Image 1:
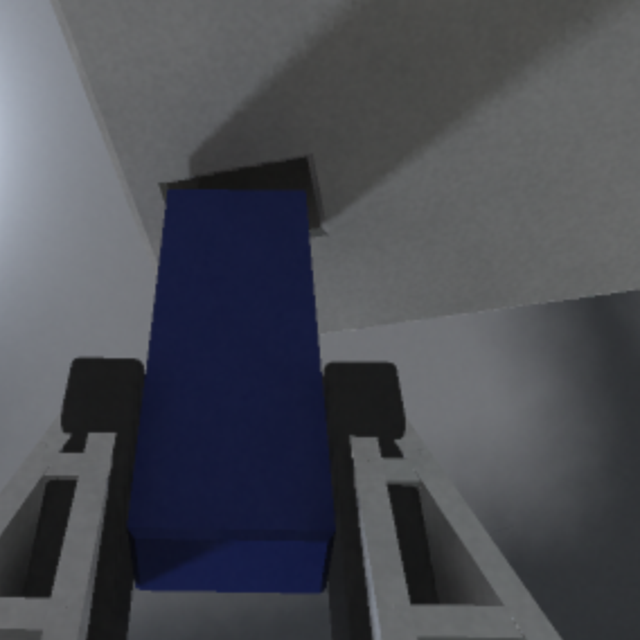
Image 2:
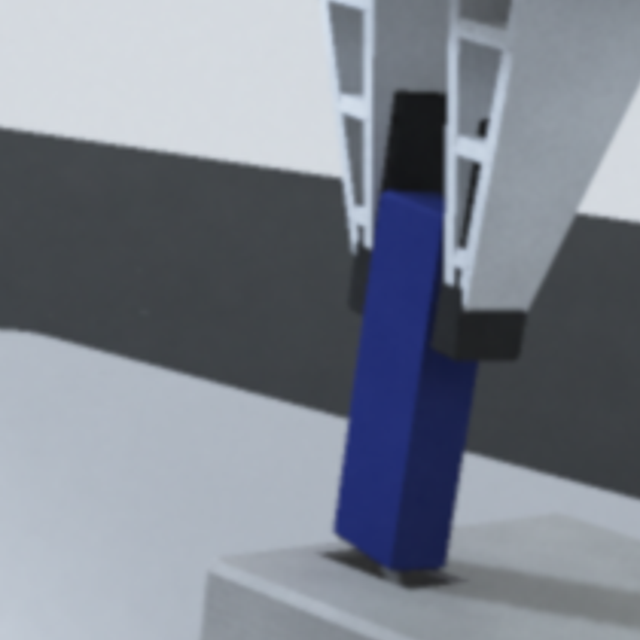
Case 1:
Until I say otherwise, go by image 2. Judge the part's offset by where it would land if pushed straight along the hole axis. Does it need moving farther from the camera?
No.

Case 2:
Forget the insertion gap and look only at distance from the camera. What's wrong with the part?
Too far from the camera.

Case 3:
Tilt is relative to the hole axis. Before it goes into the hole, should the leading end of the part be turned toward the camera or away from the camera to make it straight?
toward

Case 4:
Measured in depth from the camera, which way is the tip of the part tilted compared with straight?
Away from the camera

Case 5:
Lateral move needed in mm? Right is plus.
0.8 mm
